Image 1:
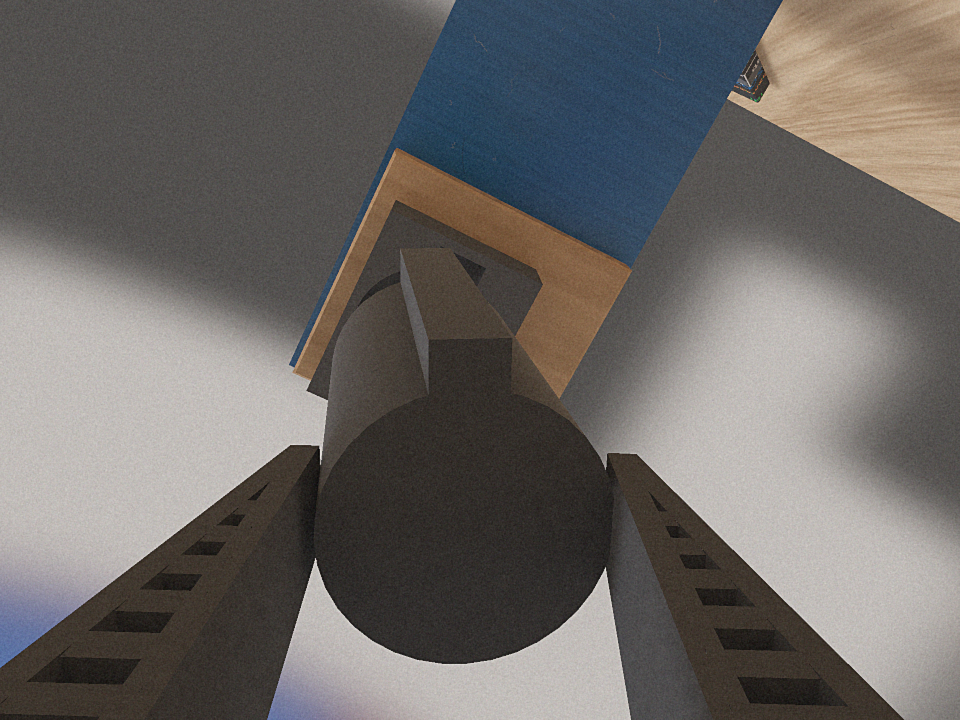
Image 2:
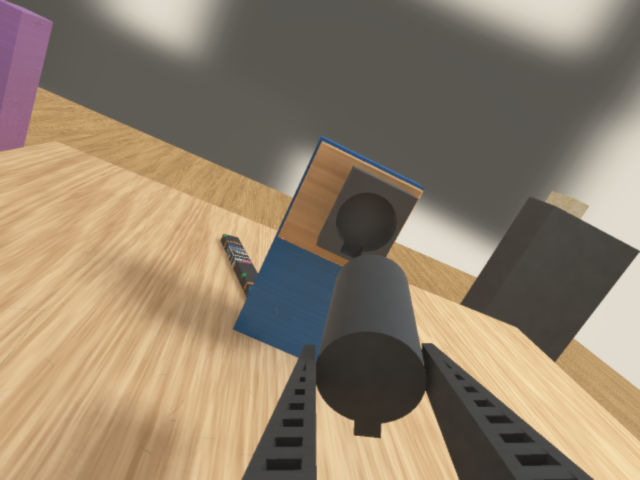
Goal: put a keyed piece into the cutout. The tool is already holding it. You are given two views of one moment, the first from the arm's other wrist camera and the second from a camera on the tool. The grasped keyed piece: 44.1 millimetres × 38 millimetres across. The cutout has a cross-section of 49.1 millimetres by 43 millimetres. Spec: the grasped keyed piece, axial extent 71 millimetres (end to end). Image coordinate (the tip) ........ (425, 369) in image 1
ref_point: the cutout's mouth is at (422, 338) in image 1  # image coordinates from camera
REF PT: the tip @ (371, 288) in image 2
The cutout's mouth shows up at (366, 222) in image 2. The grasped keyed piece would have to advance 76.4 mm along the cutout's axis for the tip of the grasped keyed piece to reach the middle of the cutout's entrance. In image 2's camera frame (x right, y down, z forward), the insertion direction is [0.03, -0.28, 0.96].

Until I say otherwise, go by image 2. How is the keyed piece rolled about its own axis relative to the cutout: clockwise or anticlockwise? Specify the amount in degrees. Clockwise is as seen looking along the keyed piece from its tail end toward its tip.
26° anticlockwise

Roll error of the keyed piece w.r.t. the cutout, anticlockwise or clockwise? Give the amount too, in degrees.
26° anticlockwise

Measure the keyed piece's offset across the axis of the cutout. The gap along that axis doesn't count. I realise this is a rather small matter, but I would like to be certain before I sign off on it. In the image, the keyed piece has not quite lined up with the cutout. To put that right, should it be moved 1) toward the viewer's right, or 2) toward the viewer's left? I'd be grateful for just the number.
1

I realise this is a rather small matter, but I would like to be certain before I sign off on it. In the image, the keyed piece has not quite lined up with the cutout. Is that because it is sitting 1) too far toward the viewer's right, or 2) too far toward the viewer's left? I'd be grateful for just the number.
2

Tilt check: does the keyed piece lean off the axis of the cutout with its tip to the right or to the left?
right

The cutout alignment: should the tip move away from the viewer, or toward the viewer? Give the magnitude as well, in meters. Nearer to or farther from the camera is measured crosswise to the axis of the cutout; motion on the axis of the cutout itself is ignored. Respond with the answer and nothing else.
0.015 m toward

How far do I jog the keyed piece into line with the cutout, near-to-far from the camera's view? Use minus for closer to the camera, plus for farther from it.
-15 mm
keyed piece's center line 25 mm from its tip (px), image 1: (436, 410)
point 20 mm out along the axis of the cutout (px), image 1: (420, 359)
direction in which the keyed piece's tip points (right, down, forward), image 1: [-0.14, -0.28, 0.95]
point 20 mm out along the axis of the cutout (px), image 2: (368, 230)
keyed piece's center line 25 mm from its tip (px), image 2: (370, 312)
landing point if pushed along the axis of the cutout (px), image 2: (360, 245)
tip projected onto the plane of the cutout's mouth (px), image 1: (433, 283)
